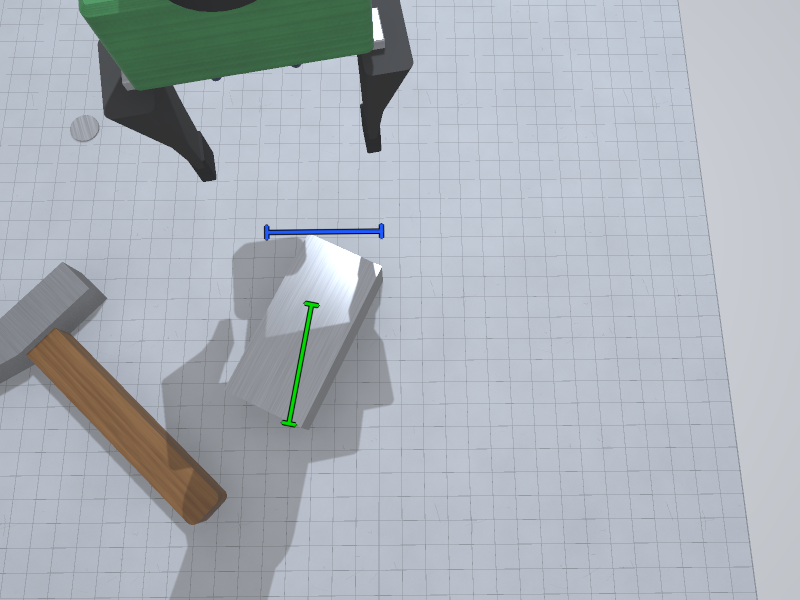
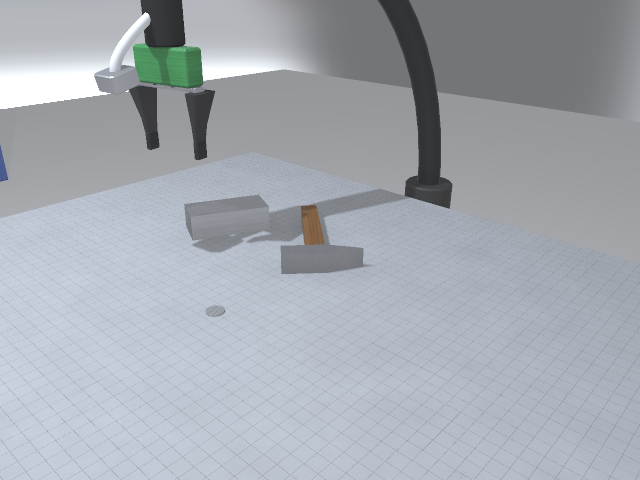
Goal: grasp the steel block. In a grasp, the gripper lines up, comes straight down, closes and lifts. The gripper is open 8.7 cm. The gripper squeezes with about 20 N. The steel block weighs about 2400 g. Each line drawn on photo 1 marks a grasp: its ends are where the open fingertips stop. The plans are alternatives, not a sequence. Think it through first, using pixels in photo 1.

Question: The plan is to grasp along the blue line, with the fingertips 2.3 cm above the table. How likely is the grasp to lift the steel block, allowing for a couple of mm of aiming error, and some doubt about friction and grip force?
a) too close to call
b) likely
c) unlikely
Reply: Open fingertips: (266, 232) and (381, 231)
Way in: clear.
The fingers overlap it by 1.6 cm from their tips.
They meet a corner or a slope.
That's too steep for friction to hold.
Answer: c

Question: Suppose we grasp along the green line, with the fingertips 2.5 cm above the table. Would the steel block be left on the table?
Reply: Open fingertips: (288, 423) and (311, 304)
Way in: a finger hits the steel block at (321, 299).
Answer: Yes
